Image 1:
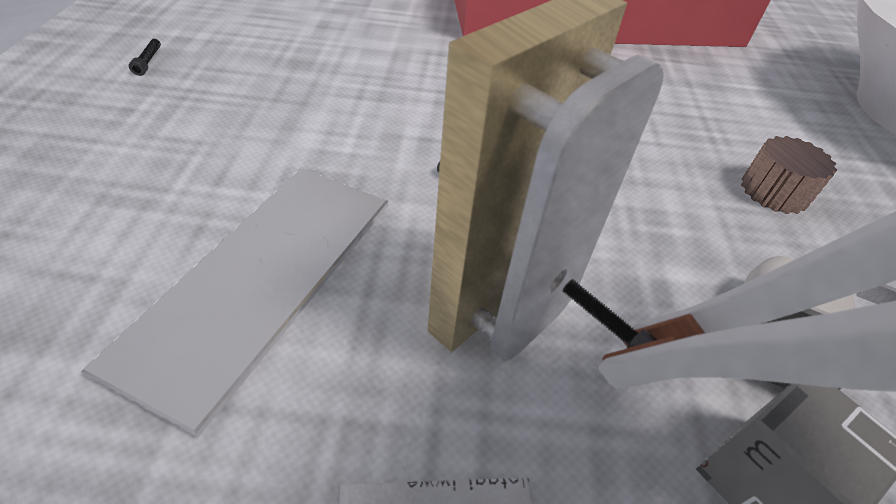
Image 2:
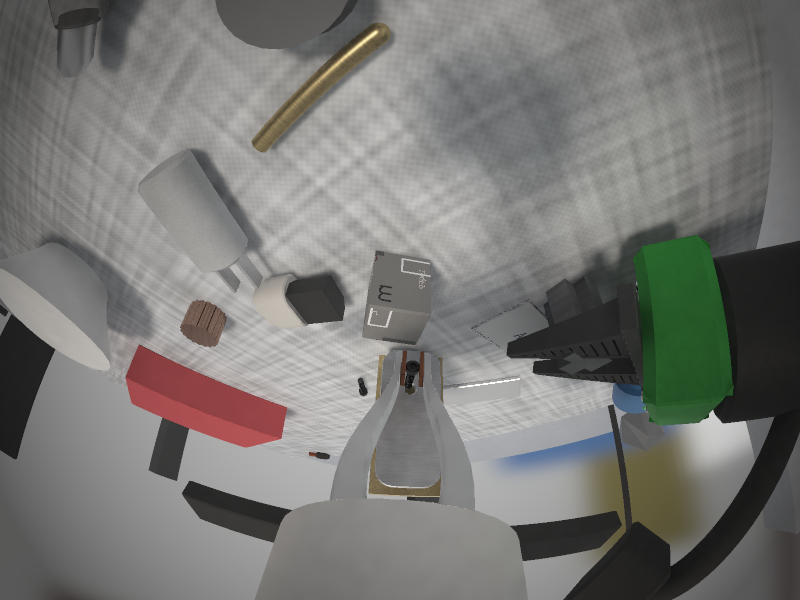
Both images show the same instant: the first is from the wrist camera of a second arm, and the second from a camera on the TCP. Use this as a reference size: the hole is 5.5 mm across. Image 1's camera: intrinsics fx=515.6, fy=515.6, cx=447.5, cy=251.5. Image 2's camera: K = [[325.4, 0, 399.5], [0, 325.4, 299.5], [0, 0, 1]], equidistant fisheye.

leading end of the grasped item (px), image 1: [567, 285]
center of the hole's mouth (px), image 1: [557, 281]
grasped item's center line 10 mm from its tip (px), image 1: [602, 313]
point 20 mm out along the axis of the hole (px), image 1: [633, 336]
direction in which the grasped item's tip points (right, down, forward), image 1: [-0.66, -0.60, 0.45]
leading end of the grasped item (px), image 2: [407, 386]
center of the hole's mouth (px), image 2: [410, 388]
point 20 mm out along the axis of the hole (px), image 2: [412, 372]
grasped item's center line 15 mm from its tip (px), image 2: [411, 373]
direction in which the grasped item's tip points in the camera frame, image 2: [-0.08, 0.63, 0.77]
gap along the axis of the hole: 2.0 mm
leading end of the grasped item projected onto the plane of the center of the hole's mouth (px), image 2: [407, 387]
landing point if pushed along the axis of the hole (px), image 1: [560, 280]

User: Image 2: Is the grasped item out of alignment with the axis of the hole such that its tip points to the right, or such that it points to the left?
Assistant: left

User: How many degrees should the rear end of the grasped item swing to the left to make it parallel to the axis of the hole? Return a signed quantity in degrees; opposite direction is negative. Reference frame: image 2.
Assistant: +3

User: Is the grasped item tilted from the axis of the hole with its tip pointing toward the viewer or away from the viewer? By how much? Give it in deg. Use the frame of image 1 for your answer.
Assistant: 1° away
